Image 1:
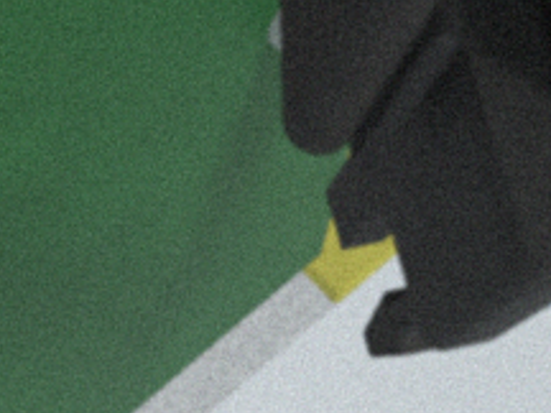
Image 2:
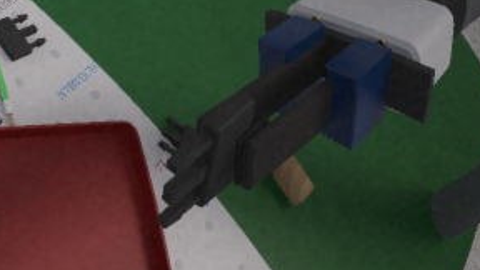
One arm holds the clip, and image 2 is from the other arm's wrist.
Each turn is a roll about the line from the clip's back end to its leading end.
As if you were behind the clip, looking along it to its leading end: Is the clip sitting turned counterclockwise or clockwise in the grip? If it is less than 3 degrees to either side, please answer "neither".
counterclockwise

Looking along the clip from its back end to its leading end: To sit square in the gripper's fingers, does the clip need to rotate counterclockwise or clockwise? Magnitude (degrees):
clockwise, 14 degrees

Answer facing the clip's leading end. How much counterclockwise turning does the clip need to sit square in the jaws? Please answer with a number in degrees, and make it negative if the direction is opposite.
14

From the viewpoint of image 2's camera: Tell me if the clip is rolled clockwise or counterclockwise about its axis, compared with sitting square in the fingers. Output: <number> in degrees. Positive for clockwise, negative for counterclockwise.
14
